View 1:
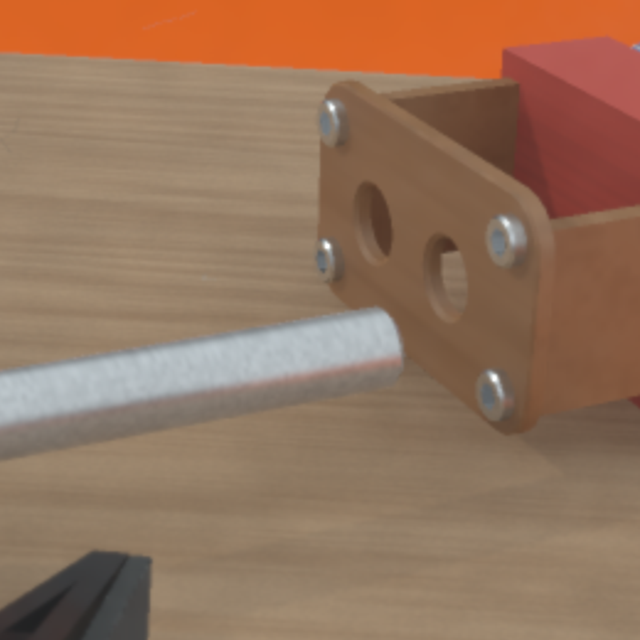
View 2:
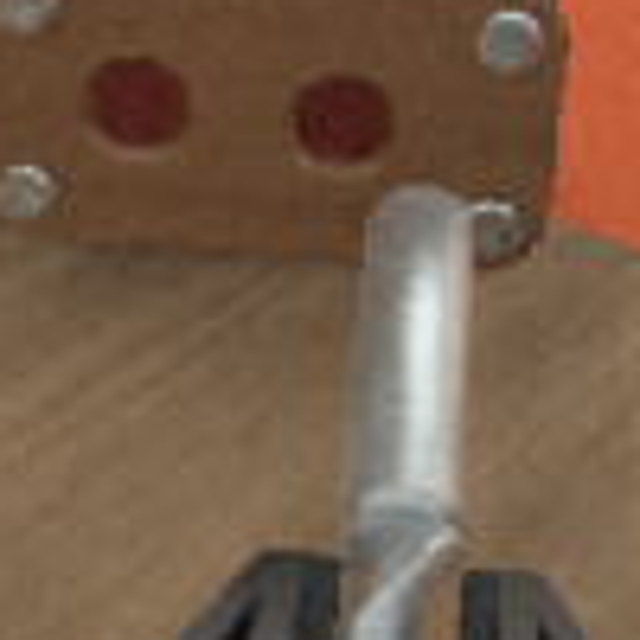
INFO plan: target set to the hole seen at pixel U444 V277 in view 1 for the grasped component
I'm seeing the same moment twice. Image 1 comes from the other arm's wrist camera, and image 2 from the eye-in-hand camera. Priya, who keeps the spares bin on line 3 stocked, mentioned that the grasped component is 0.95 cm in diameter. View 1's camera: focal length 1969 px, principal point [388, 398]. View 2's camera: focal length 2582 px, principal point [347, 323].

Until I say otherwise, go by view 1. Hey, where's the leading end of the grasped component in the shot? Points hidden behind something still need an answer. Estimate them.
[388, 346]
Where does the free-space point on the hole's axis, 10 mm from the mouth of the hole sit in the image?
[370, 290]
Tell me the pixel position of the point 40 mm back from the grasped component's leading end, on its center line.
[57, 405]
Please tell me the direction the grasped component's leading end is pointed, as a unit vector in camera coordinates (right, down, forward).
[0.88, -0.17, 0.44]
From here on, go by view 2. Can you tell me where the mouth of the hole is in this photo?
[341, 127]
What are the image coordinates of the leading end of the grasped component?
[421, 227]
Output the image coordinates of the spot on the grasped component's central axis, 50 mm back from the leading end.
[400, 548]
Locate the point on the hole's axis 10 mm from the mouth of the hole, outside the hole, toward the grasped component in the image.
[334, 176]
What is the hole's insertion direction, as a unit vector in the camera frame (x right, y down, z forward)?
[0.06, -0.50, 0.86]
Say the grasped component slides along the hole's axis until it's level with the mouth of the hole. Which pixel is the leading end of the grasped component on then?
[426, 168]
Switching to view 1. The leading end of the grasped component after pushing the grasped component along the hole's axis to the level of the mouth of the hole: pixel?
[476, 330]
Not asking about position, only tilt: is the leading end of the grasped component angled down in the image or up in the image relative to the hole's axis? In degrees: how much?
0°
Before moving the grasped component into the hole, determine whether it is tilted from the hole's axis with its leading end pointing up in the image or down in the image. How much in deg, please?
0°
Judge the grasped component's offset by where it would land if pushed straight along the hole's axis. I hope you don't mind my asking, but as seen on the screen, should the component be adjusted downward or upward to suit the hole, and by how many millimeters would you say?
Upward, 7 mm
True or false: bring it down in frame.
False
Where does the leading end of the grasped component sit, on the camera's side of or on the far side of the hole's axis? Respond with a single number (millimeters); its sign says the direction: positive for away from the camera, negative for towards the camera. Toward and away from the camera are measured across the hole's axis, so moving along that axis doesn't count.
-6
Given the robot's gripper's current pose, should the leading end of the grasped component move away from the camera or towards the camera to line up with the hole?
away
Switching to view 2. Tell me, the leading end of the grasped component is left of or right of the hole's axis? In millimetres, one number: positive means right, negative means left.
8
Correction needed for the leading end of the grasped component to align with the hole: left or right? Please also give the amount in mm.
left, 8 mm
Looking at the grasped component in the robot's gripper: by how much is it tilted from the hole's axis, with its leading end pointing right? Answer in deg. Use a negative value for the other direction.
0
